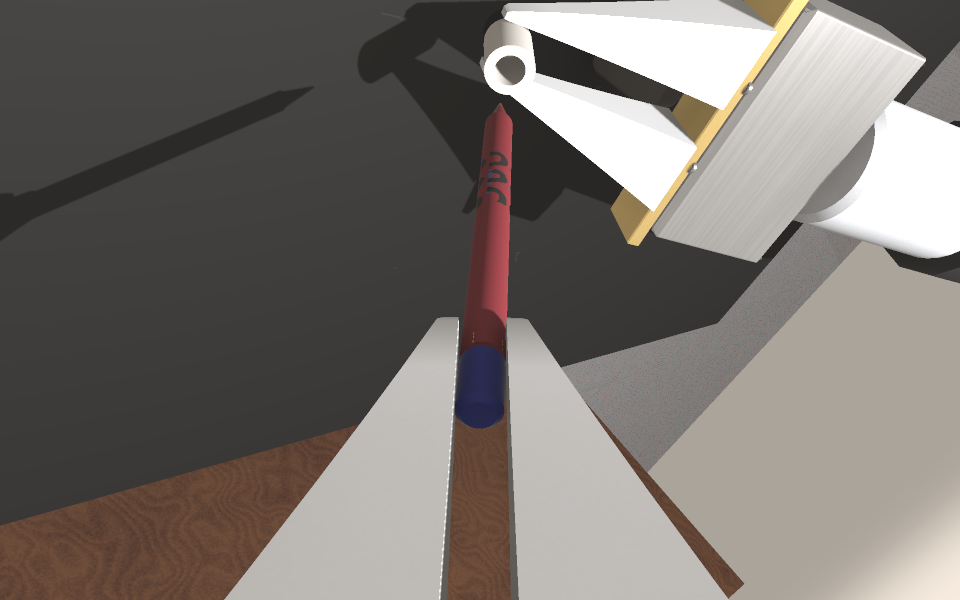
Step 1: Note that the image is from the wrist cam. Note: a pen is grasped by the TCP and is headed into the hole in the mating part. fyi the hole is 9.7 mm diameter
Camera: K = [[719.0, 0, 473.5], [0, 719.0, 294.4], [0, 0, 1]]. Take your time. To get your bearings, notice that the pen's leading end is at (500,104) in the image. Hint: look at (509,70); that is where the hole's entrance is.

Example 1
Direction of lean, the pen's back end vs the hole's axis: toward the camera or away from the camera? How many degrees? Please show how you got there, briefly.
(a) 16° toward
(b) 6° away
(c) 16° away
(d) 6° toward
If it were straight, the pen would be seen about 26° from end-on
It's seen about 20° from end-on
Its back end leans 26 - 20 = 6° toward the camera, so its leading end points away from the camera
=> d

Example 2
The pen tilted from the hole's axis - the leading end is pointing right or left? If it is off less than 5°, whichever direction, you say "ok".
ok

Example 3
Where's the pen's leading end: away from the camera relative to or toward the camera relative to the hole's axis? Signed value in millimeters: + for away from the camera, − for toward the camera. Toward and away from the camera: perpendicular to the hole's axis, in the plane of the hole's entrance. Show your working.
Leading end at (500,104), hole at (509,70)
Gap along the axis ≈ 26.7 mm
Pushed straight in, it lands at (498,65)
Its miss has a component of 6.4 px toward the camera
Scale that way ≈ 3.13 px/mm
Offset = 6.4 / 3.13 = 2.0 mm
=> -2.0

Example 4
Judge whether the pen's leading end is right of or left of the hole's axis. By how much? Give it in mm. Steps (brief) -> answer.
Leading end at (500,104), hole at (509,70)
Gap along the axis ≈ 26.7 mm
Pushed straight in, it lands at (498,65)
Its miss has a component of 11.1 px left
Scale that way ≈ 3.26 px/mm
Offset = 11.1 / 3.26 = 3.4 mm
=> 3.4 mm left

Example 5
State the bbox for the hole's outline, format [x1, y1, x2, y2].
[494, 55, 525, 85]

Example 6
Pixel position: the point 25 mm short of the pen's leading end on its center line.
(497,140)

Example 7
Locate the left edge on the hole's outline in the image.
(494,71)

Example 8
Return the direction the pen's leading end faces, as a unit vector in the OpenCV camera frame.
[0.05, -0.58, 0.82]

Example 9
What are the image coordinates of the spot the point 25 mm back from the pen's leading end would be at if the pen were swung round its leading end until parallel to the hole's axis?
(502,149)

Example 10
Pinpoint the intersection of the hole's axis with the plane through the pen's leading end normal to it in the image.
(512,110)
